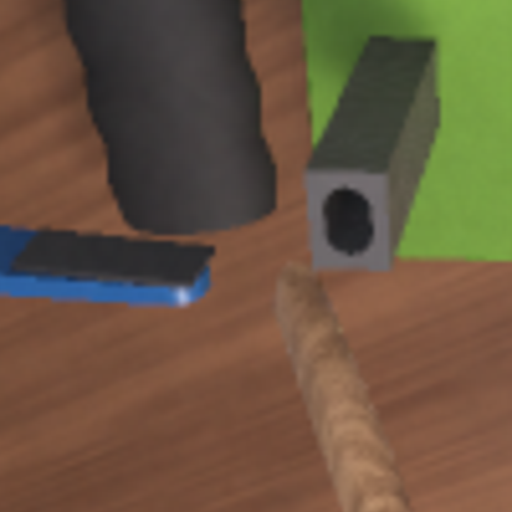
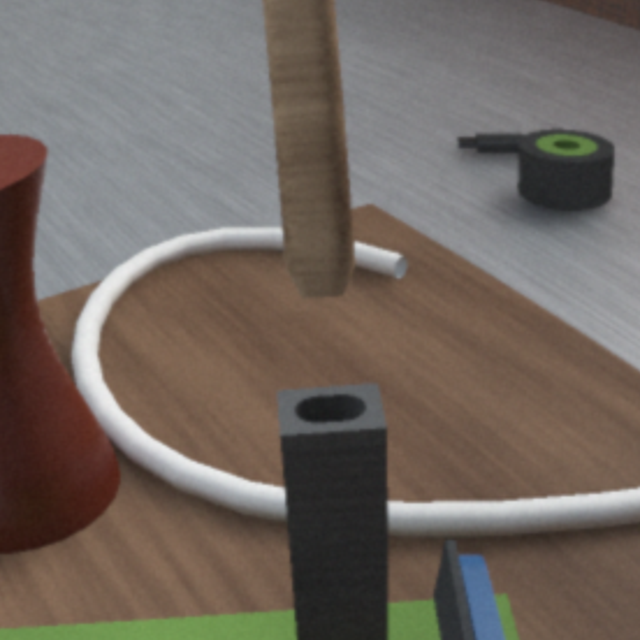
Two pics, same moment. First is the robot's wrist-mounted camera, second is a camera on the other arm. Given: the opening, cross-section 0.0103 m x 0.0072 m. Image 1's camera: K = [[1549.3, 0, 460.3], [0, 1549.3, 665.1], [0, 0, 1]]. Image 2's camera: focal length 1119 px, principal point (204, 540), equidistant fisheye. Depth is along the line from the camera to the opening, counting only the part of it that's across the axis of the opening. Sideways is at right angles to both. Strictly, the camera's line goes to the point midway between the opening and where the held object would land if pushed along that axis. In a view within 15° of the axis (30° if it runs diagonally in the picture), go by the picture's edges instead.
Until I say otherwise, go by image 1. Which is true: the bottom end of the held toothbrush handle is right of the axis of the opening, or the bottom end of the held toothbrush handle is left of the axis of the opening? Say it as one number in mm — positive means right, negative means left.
-3.8
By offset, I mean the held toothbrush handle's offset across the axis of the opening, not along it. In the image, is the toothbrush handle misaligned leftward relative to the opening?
Yes
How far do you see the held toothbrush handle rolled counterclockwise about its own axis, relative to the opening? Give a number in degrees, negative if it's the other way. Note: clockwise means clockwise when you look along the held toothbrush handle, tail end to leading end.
-13
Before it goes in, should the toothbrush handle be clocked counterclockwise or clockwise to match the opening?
counterclockwise
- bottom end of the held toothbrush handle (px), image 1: (292, 282)
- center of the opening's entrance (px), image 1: (348, 221)
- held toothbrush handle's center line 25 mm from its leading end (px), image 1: (326, 372)
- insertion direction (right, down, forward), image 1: [0.12, -0.64, 0.76]
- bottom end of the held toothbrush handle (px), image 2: (322, 295)
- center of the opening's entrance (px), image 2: (330, 408)
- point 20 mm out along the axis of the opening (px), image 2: (322, 283)
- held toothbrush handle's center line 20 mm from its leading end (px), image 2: (310, 143)
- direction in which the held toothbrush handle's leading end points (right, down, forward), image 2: [0.09, 0.95, 0.31]
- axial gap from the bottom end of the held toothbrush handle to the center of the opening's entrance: 20.2 mm
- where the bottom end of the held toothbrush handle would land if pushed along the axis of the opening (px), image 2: (330, 424)
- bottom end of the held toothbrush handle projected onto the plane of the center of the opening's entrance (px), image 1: (320, 218)
